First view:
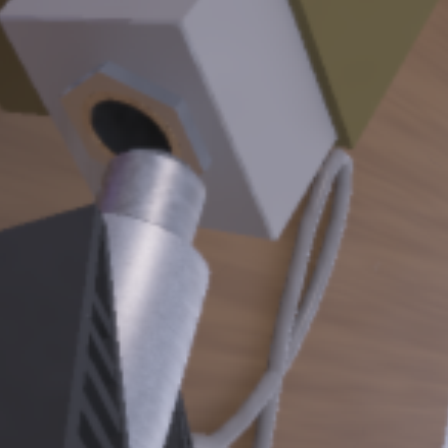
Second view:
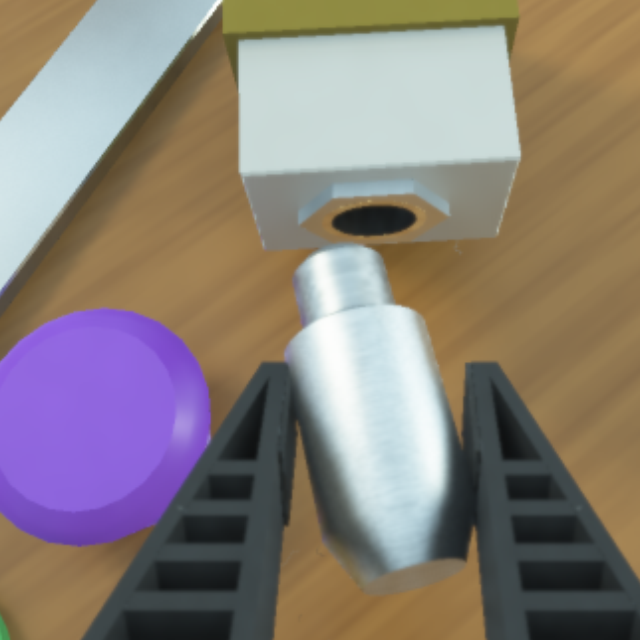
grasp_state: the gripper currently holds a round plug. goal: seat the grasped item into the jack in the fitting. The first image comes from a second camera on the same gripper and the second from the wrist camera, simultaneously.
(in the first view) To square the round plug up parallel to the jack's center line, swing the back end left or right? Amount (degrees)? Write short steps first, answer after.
Tip at [159, 170]
10 mm back along its center line: [139, 231]
If it were straight, that would be at [122, 222]
The difference has a component of 19.0 px right
At about 7.59 px/mm, that's 19.0 / 7.59 = 2.5 mm
Its back end leans asin(2.5 / 10) = 14° that way, so its tip points left
Final answer: 14° left

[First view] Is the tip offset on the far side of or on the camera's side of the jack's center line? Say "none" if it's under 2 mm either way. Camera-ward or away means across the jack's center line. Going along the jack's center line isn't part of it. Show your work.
The first view: tip at [159, 170], jack at [130, 134]
The second view: tip at [335, 260], jack at [374, 221]
Let g be the gap along the axis, d the offset away from the first view's camera, and s the offset to the right in the first view
s ≈ 6.5 mm
In the first view it looks 1.5 mm out along the axis: 0.84 g + 0.55 d - 0.01 s = 1.5
In the second view it looks -6.3 mm across the axis (right is positive): 0.69 d + 0.72 s = -6.3
Solving: g = 12.3 mm, d = -15.9 mm
Final answer: Camera's side

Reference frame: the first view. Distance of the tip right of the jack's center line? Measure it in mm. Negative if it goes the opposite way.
6.5
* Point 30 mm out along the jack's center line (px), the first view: [23, 277]
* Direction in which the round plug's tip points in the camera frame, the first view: [0.30, -0.77, 0.56]
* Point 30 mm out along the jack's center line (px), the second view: [385, 395]
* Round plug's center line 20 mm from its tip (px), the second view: [365, 379]
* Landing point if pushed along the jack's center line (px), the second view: [331, 186]
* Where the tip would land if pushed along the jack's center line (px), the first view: [200, 111]

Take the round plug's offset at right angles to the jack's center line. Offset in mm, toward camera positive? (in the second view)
15.8 mm

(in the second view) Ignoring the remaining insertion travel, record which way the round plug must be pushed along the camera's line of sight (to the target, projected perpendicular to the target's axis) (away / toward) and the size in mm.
Away, 15.8 mm
